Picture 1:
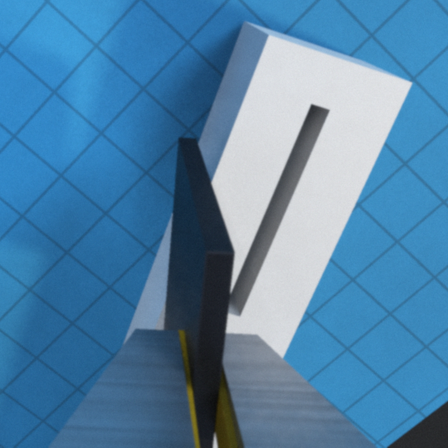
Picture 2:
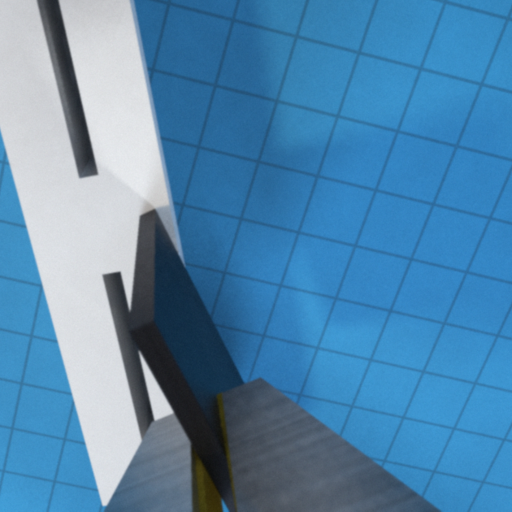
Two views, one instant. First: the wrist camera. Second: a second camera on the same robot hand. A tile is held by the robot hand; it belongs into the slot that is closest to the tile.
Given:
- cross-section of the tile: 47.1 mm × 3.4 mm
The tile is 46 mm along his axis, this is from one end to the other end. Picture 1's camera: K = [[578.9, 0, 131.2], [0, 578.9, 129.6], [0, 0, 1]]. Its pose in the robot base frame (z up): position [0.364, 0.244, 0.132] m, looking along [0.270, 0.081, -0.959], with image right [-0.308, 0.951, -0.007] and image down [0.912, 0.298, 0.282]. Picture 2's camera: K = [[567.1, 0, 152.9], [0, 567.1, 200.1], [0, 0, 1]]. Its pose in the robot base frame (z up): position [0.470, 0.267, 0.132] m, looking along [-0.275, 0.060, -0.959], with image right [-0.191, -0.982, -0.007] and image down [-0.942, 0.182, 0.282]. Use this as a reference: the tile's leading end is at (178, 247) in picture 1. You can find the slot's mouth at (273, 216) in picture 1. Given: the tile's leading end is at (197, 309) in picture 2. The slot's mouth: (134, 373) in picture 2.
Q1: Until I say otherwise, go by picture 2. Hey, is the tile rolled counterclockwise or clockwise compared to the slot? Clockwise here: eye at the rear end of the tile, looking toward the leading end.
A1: counterclockwise

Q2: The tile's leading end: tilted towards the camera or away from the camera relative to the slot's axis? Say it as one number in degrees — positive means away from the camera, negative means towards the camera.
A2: 0

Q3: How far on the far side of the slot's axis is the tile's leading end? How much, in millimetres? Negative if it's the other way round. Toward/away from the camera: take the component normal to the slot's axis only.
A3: -14.9

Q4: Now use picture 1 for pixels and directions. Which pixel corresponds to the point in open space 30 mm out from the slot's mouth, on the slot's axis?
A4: (319, 300)

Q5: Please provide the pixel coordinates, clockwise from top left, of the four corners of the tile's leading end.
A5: (178, 136), (196, 137), (178, 346), (162, 346)

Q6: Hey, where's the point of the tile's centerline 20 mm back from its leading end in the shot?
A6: (186, 303)

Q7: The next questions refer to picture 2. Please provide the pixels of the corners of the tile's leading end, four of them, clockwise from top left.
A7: (139, 215), (155, 208), (250, 394), (235, 400)

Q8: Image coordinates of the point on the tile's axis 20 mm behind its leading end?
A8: (205, 362)

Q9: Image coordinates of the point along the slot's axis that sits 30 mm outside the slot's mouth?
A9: (127, 477)

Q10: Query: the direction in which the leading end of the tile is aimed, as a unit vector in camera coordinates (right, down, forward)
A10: [0.01, -0.28, 0.96]

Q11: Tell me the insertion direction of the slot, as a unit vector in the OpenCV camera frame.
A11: [0.01, -0.28, 0.96]

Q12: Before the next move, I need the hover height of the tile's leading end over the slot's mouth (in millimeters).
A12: 0.1

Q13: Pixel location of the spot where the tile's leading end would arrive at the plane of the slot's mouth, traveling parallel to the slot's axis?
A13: (197, 308)

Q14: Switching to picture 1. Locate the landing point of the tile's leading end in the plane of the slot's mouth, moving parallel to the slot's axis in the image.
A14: (178, 247)
